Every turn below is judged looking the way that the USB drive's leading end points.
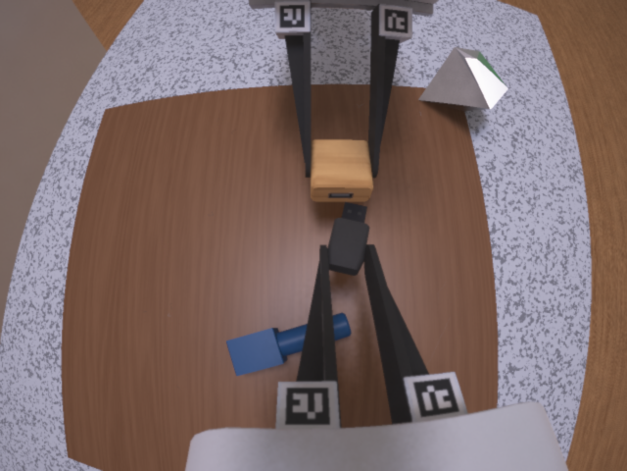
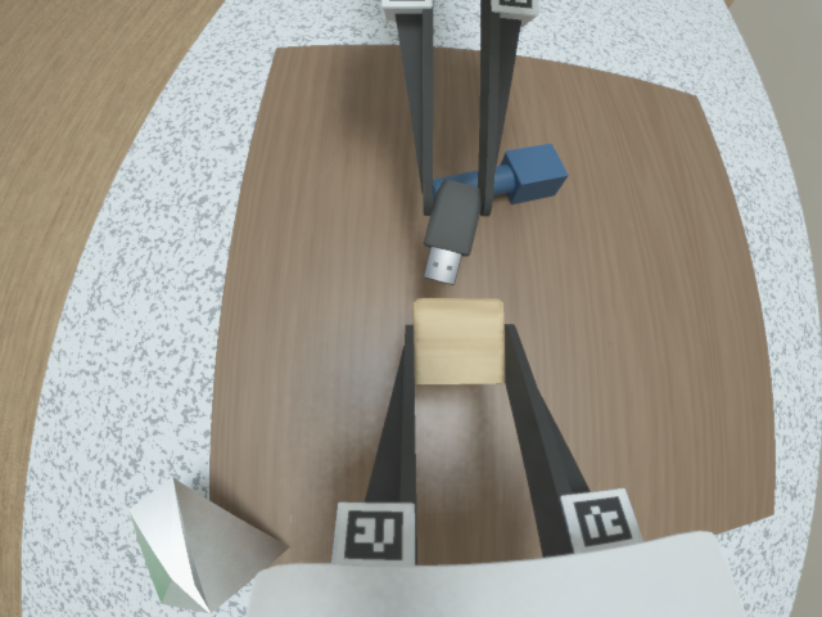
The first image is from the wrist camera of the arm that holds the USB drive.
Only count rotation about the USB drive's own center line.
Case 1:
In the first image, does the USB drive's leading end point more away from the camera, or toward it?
Away
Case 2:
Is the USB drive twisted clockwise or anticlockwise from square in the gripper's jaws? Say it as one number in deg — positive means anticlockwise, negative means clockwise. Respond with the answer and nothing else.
-1.4
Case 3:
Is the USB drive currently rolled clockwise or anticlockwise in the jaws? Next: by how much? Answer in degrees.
1.4° clockwise
